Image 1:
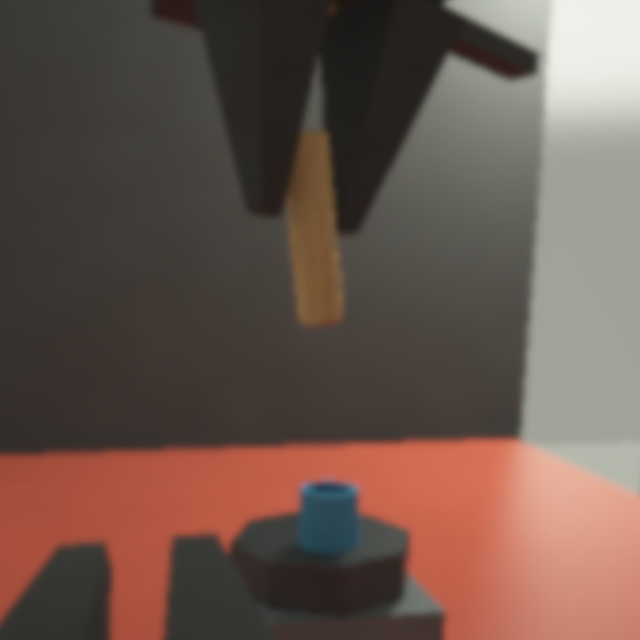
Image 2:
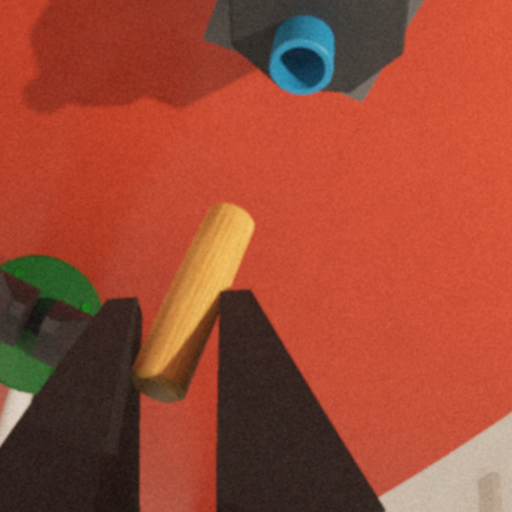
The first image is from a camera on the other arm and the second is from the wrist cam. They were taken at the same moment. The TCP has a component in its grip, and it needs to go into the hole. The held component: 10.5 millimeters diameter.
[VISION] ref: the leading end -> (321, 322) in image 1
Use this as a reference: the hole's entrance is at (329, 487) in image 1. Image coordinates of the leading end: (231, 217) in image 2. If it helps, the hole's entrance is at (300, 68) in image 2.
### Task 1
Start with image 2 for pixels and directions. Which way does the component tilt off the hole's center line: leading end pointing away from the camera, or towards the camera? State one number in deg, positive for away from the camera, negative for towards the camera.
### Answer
-5

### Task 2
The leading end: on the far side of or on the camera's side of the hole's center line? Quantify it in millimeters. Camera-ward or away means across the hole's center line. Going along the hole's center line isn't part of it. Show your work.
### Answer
Image 2: leading end at (231, 217), hole at (300, 68)
Image 1: leading end at (321, 322), hole at (329, 487)
Let g be the gap along the axis, d the offset away from image 2's camera, and s the offset to the right in image 2
s ≈ -9.4 mm
In image 2 it looks 32.3 mm out along the axis: 0.48 g + 0.87 d + 0.06 s = 32.3
In image 1 it looks 39.1 mm out along the axis: 0.97 g - 0.22 d + 0.11 s = 39.1
Solving: g = 44.4 mm, d = 13.3 mm
=> Far side, 13.3 mm

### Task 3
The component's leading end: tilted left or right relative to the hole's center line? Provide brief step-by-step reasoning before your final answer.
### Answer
Leading end at (231, 217)
30 mm back along its center line: (179, 334)
If it were straight, that would be at (207, 333)
The difference has a component of 28.4 px left
At about 5.58 px/mm, that's 28.4 / 5.58 = 5.1 mm
Its rear end leans asin(5.1 / 30) = 10° that way, so its leading end points right
=> Right

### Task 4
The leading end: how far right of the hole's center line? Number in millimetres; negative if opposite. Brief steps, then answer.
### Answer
Leading end at (231, 217), hole at (300, 68)
Gap along the axis ≈ 44.4 mm
Pushed straight in, it lands at (257, 104)
Its miss has a component of 36.4 px left
Scale that way ≈ 3.87 px/mm
Offset = 36.4 / 3.87 = 9.4 mm
=> -9.4
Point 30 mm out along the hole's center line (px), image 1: (331, 375)
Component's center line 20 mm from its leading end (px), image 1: (313, 235)
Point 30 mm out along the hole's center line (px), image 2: (291, 135)
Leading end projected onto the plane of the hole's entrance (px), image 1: (319, 503)
